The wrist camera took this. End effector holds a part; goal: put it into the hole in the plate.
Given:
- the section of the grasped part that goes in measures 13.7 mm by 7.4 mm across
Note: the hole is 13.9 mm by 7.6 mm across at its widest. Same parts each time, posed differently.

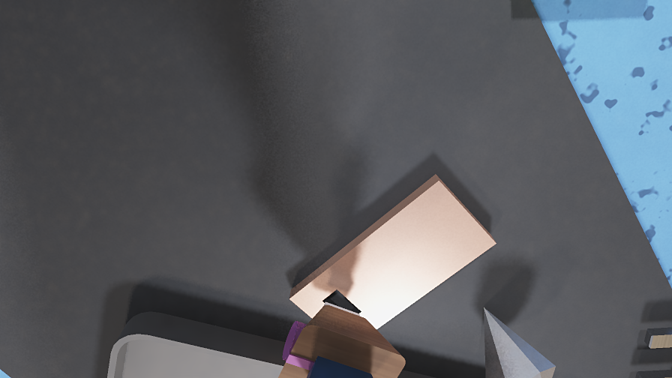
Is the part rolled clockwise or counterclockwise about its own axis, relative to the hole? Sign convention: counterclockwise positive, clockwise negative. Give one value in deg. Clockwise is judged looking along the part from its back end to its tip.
24

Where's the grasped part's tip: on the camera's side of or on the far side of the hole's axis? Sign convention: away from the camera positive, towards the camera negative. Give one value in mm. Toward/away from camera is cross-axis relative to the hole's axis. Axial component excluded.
-1

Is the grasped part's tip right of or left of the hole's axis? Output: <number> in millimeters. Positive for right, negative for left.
-1

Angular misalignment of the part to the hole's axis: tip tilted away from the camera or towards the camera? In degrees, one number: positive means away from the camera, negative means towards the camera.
1

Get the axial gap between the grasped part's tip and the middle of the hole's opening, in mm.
7 mm

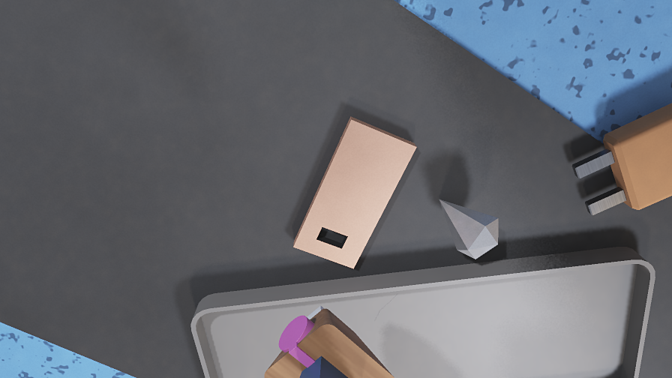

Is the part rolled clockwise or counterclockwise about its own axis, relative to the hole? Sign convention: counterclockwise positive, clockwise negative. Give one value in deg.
-24

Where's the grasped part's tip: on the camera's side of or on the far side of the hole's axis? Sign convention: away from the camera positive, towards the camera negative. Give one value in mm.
-2

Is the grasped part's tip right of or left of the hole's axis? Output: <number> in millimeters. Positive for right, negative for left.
-4

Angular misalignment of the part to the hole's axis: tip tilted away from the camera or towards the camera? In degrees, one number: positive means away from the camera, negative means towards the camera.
2

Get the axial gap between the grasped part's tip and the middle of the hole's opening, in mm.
67 mm

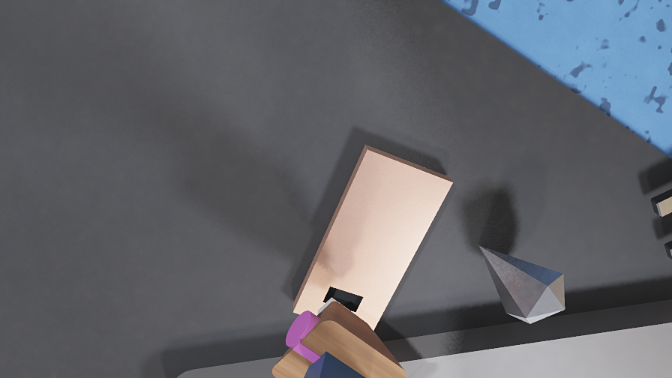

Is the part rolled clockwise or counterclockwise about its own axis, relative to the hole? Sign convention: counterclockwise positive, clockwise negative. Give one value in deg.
-19

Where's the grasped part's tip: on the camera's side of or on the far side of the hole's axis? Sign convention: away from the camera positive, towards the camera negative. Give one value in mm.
-2

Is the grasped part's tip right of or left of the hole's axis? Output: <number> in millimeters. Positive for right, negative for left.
-2

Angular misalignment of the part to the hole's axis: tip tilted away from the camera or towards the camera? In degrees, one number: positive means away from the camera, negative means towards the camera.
-1

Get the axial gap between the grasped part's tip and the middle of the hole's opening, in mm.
10 mm

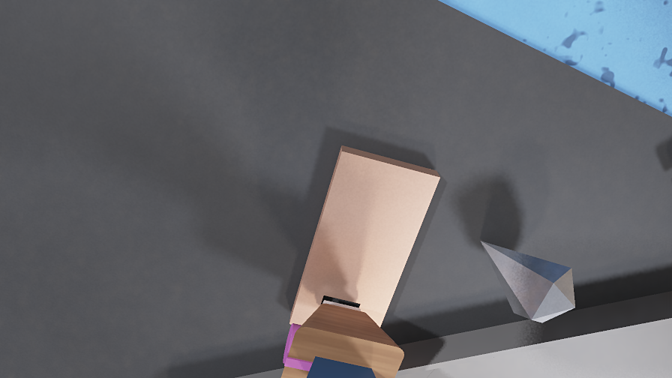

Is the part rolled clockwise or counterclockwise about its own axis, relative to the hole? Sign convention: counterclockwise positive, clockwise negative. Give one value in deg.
0

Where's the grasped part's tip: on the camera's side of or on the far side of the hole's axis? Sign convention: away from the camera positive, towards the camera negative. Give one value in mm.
0

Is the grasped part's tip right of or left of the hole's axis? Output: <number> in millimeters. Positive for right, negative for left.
0

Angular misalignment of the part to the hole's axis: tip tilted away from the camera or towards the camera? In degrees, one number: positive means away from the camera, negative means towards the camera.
0

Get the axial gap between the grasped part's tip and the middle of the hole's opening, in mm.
2 mm

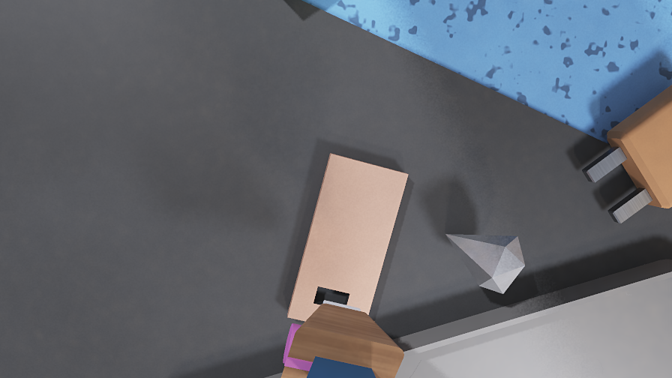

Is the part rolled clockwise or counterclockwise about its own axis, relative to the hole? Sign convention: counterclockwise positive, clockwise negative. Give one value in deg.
0

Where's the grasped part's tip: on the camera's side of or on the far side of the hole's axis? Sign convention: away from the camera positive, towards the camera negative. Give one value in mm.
-5

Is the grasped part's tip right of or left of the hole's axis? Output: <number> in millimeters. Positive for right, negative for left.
2

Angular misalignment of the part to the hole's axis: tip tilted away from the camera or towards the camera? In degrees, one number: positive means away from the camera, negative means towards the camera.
-15

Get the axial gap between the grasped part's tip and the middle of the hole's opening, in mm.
28 mm

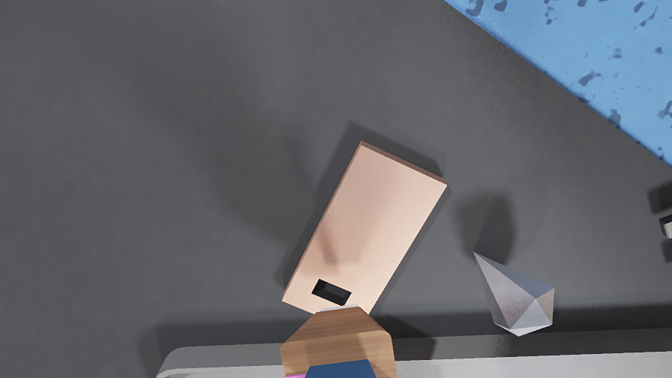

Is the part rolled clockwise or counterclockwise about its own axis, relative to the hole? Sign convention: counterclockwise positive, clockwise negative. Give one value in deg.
34

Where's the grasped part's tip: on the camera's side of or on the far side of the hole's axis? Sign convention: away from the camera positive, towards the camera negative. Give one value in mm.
0

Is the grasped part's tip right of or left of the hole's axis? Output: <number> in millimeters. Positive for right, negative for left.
4

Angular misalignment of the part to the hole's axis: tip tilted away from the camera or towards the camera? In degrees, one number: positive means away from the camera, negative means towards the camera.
0

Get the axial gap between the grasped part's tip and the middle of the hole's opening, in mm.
12 mm

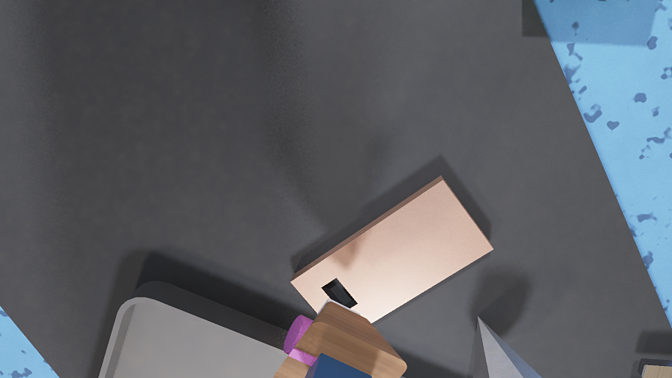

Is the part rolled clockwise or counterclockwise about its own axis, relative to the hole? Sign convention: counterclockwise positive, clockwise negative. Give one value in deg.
21

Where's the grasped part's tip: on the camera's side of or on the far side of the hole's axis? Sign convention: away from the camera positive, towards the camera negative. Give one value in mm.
-2

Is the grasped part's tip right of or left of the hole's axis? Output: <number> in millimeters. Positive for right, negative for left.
1

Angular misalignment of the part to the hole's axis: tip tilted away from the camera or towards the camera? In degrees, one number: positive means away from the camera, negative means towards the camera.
-5

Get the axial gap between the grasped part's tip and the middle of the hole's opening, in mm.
14 mm

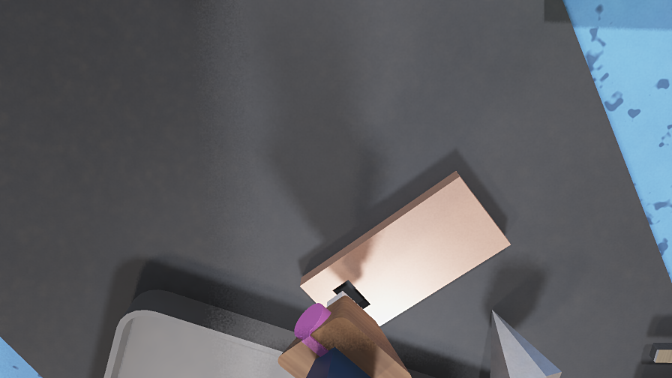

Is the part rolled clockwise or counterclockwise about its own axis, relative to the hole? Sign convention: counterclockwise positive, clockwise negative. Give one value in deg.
4

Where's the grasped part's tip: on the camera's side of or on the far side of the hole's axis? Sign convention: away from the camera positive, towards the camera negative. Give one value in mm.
-2

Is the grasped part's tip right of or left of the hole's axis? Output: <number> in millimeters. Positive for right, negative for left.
-2

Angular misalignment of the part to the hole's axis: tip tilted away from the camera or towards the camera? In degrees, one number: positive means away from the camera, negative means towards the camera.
-4

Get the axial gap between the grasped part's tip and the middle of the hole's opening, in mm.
8 mm
